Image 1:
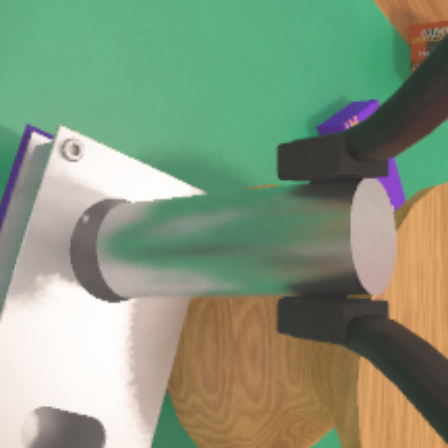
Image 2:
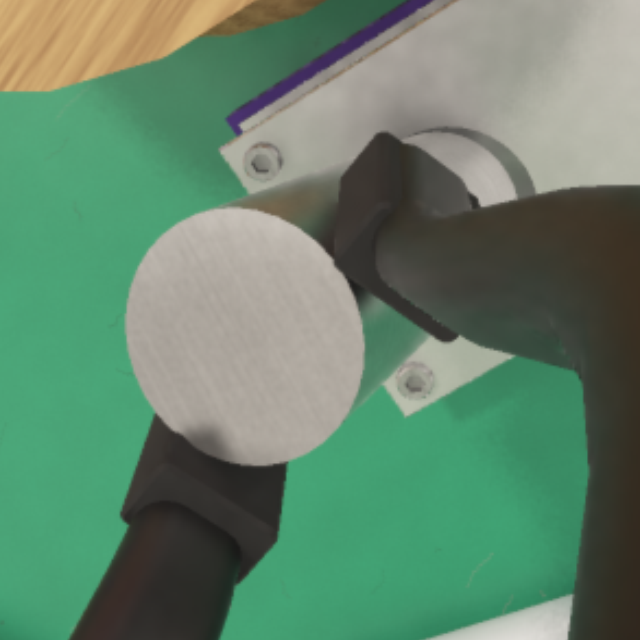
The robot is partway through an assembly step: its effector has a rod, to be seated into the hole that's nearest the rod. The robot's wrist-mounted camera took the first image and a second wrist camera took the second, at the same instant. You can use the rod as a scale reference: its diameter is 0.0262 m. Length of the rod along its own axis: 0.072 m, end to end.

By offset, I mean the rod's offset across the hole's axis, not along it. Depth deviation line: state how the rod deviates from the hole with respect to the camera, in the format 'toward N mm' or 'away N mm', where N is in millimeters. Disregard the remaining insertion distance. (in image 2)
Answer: toward 1.1 mm
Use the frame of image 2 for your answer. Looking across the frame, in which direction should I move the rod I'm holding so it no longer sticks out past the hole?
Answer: To the right.
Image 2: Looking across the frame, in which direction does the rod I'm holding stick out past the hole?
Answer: To the left.
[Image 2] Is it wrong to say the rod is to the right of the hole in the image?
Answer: Yes
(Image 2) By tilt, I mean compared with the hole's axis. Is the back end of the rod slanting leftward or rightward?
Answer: It slants leftward.
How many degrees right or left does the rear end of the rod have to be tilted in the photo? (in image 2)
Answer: 15° right.
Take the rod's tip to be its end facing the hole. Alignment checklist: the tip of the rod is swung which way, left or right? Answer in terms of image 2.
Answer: right
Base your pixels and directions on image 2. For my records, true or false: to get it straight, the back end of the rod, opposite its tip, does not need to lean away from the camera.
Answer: False
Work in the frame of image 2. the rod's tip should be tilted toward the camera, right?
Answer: yes
